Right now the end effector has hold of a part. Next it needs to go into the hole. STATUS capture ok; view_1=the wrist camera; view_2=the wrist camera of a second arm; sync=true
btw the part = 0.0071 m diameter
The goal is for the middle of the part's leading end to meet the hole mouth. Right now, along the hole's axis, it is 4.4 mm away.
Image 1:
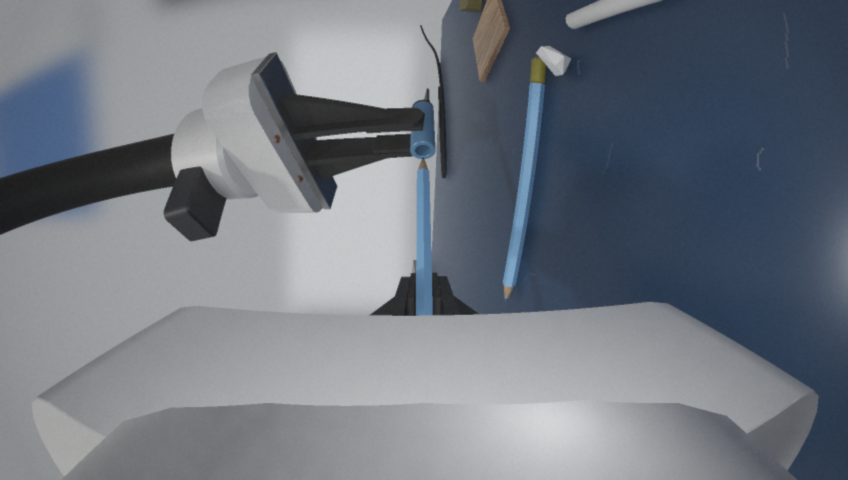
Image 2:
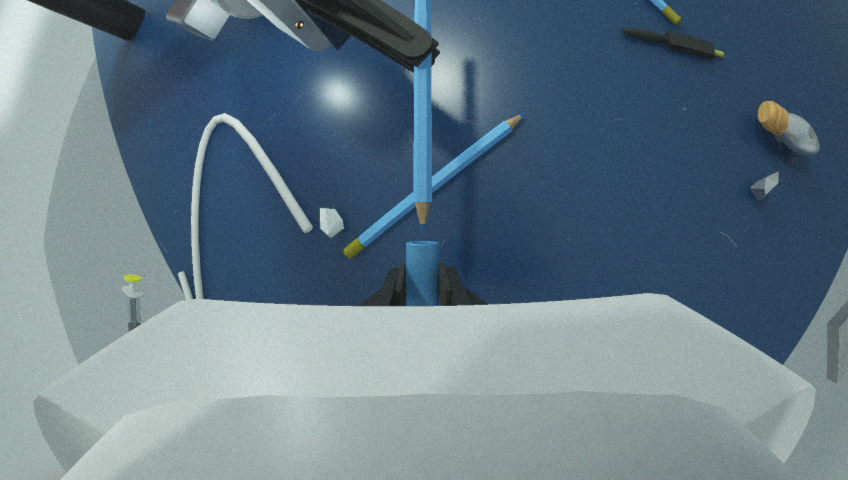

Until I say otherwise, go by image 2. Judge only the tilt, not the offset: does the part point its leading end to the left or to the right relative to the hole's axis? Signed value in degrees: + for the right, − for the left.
0
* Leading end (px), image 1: [423, 156]
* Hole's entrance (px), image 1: [422, 151]
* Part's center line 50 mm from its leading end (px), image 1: [423, 241]
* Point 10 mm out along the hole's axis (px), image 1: [423, 164]
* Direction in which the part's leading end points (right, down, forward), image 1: [-0.01, -0.86, 0.51]
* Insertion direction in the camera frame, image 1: [-0.01, -0.86, 0.51]
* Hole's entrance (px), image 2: [422, 242]
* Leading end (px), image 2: [422, 231]
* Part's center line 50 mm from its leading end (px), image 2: [422, 105]
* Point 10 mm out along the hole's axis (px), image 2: [422, 216]
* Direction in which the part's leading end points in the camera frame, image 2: [0.00, 1.00, 0.10]
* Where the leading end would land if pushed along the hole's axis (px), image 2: [422, 242]
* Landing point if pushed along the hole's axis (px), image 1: [422, 151]
